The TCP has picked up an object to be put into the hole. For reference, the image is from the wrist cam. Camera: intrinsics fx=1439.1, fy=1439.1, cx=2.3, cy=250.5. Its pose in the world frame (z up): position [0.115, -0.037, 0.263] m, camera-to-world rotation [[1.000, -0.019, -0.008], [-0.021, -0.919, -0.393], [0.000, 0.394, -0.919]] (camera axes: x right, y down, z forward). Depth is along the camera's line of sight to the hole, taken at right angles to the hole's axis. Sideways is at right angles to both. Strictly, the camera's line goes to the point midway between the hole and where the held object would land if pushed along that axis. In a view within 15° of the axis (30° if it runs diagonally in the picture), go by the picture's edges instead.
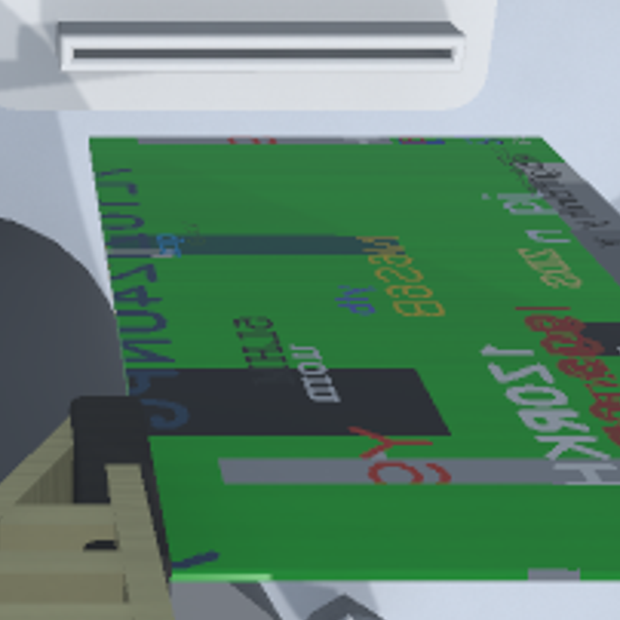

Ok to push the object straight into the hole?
Yes. It's lined up and straight, so slide it straight in.

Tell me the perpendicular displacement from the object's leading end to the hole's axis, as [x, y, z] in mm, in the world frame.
[0.2, 0.0, 0.0]

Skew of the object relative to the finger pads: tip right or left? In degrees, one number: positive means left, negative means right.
0

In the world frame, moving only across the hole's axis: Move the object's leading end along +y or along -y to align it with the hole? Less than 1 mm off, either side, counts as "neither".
neither
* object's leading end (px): [313, 139]
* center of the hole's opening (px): [262, 54]
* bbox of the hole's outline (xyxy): [79, 49, 446, 59]
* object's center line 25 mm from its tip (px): [361, 219]
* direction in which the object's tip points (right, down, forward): [0.00, -0.40, 0.92]
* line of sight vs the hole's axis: 18°
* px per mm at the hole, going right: 7.1
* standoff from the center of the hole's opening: 38 mm
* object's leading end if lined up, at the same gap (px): [315, 139]
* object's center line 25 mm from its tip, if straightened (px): [361, 217]
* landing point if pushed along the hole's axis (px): [261, 54]
